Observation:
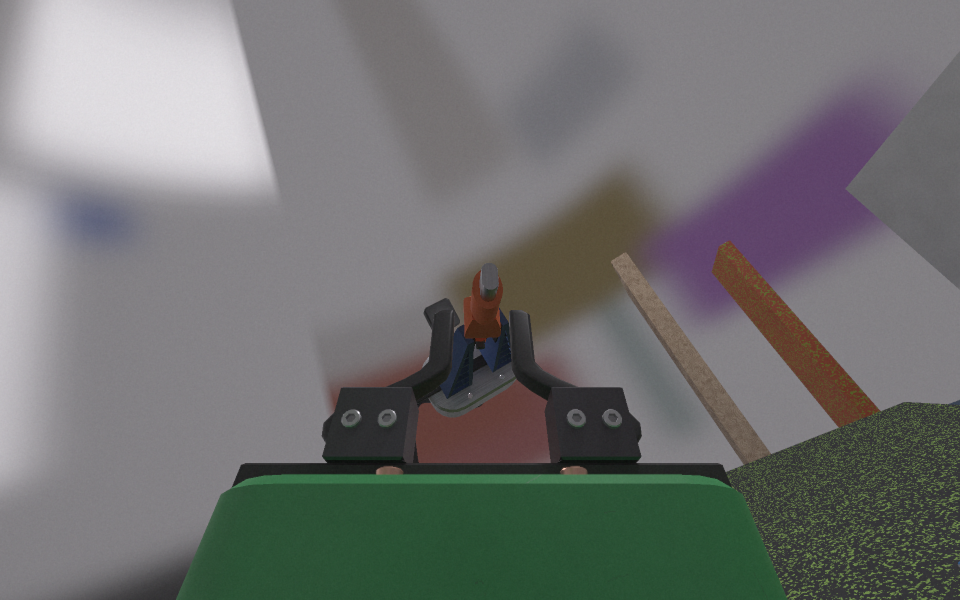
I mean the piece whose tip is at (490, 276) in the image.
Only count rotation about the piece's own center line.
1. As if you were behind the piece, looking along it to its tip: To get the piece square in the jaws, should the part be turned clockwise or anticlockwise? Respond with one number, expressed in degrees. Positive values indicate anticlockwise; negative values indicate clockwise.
-27
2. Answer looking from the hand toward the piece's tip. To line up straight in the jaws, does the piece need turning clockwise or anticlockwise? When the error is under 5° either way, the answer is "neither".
Clockwise
